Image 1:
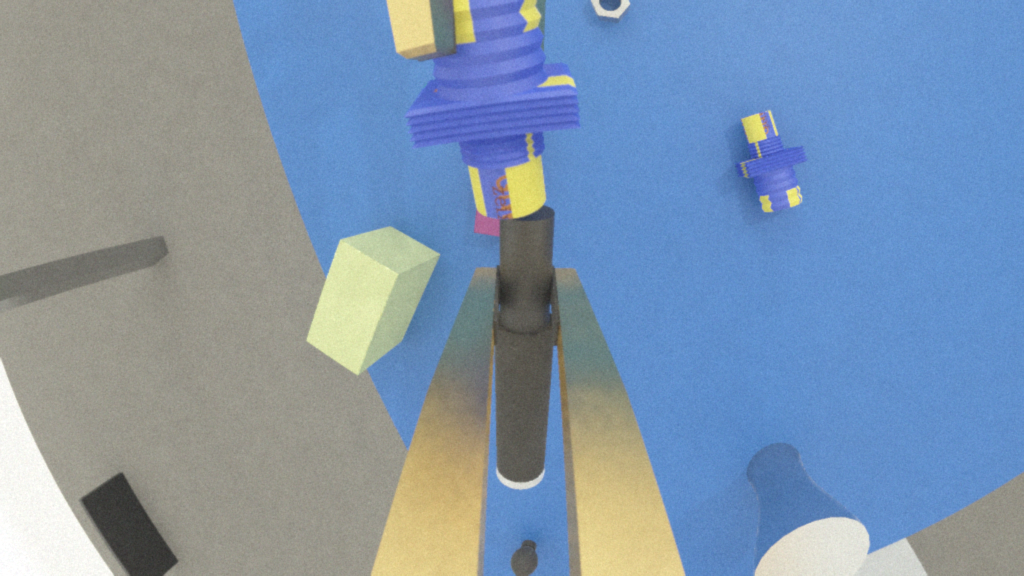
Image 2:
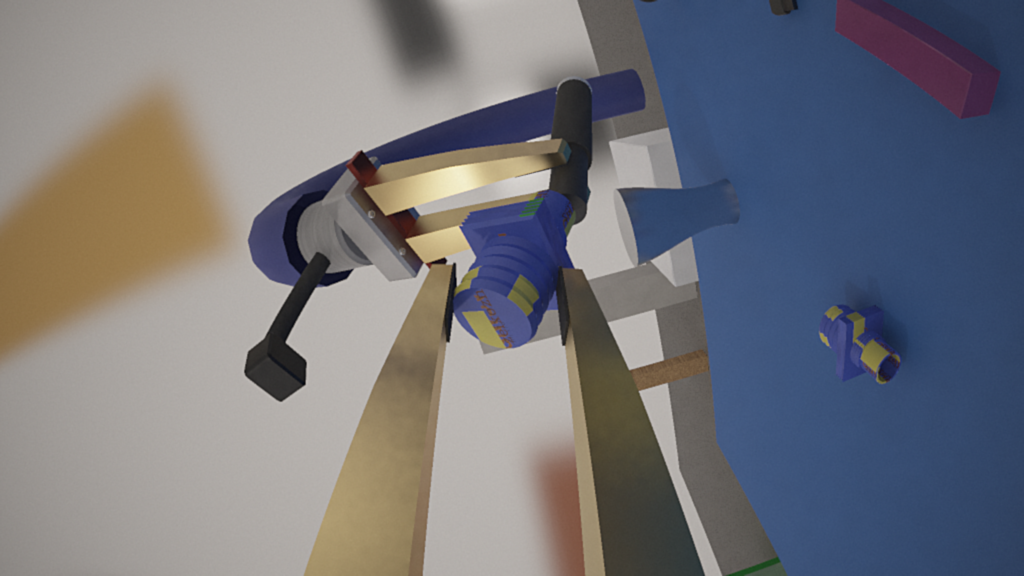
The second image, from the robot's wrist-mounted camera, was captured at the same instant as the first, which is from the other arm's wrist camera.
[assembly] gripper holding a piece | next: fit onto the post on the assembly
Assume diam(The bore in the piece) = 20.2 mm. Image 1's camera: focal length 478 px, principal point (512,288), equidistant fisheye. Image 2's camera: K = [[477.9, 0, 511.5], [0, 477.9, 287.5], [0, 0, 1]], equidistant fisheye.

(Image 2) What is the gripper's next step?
Swing the piece's back end 14 degrees right, pivoting on its leading end. Move the piece 7.1 mm right and 2.5 mm to the far side. Then push it straight on.
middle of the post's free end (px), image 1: (527,211)
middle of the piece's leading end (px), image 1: (511,201)
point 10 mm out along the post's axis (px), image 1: (527,184)
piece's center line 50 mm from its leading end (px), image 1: (487,54)
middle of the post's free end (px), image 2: (566,210)
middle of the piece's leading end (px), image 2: (550,211)
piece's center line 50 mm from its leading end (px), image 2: (510,284)
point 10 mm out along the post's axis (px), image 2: (565,223)
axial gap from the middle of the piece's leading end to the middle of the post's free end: 5.4 mm
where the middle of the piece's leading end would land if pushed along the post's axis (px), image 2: (551,204)
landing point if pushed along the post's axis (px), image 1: (510,216)

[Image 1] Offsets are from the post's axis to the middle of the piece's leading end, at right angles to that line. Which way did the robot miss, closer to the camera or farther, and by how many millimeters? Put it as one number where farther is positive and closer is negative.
-5.1 mm

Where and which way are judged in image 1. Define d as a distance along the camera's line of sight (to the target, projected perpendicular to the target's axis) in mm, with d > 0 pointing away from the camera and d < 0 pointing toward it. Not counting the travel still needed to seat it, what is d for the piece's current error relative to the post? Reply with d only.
-5.1
